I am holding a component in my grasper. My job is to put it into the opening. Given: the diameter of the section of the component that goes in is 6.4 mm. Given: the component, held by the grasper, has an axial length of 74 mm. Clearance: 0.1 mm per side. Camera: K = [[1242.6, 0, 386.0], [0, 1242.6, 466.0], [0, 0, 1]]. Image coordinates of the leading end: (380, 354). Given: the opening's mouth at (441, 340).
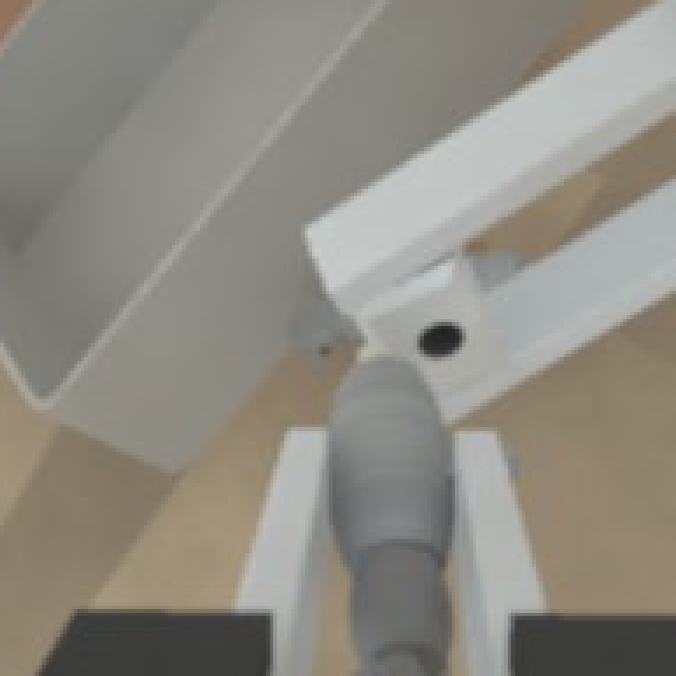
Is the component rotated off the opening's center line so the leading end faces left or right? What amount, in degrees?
right, 6°

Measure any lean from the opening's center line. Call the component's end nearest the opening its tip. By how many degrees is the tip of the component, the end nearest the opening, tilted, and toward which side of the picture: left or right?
6° to the right

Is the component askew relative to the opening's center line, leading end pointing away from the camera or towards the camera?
away

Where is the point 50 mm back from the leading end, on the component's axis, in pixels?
(401, 625)

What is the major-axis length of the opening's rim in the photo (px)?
44 px

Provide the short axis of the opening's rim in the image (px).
32 px

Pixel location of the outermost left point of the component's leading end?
(359, 358)

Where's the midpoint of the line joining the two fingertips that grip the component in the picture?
(391, 489)

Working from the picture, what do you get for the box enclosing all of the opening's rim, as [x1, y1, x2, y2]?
[419, 323, 462, 357]

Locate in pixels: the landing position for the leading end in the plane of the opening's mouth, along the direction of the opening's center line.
(379, 349)

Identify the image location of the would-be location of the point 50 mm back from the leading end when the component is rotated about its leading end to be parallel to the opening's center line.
(445, 626)
